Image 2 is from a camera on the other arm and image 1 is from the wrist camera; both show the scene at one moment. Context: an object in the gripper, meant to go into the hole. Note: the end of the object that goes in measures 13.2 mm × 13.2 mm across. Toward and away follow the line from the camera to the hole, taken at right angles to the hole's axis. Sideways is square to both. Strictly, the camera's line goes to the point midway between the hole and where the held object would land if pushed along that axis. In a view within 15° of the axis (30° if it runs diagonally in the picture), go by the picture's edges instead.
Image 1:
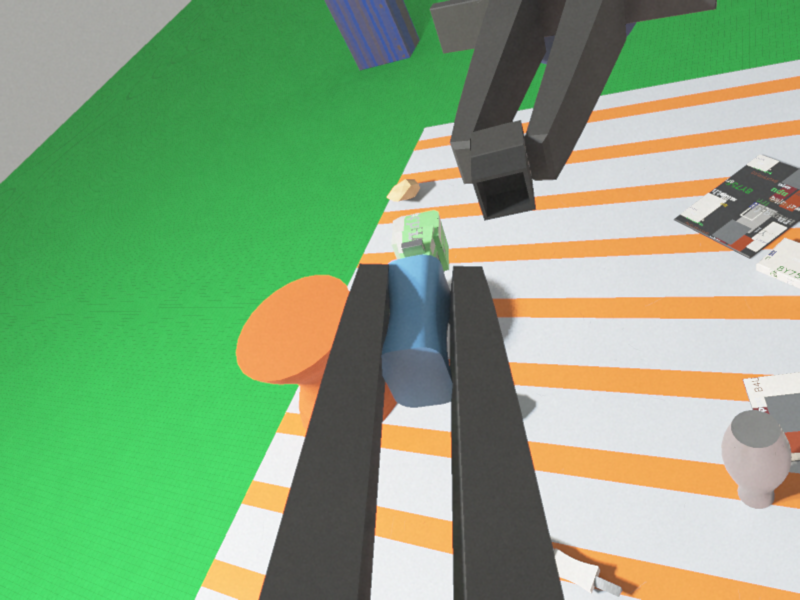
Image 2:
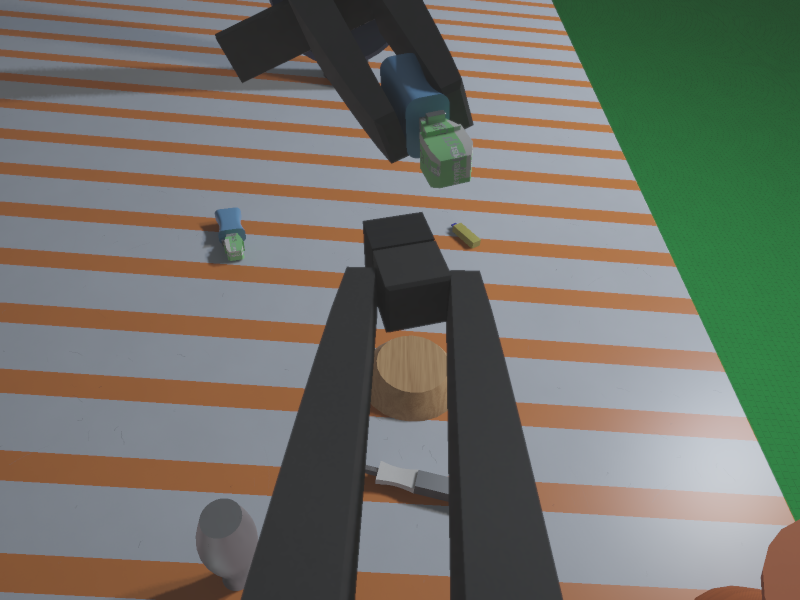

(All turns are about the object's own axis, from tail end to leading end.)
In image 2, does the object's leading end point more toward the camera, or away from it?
toward
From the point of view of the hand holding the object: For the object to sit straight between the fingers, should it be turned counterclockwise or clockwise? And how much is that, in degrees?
clockwise, 16 deg
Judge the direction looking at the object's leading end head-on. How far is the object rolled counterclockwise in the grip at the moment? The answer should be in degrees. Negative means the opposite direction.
-16
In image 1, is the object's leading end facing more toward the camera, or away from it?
away
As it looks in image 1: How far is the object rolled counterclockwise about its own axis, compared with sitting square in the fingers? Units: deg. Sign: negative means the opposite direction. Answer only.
16
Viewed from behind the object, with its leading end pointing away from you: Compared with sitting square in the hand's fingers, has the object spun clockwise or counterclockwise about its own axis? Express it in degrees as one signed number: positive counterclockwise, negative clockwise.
16
